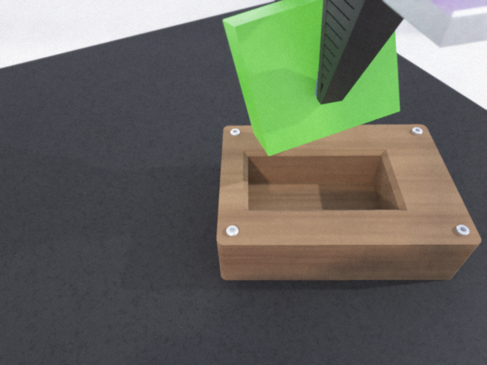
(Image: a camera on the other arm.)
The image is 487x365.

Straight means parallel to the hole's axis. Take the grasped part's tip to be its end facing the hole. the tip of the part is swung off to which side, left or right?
right

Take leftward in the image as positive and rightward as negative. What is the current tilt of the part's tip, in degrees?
-18°

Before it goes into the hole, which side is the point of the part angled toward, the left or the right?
It's angled toward the right.

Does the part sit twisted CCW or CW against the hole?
It sits twisted 15° CCW.

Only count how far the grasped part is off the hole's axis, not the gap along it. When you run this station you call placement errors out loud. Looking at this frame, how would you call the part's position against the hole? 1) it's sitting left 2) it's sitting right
1

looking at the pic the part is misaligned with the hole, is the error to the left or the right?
to the left

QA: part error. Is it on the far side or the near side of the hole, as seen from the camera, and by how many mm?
Far side, 9.6 mm

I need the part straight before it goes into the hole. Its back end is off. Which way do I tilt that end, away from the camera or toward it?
Toward the camera.
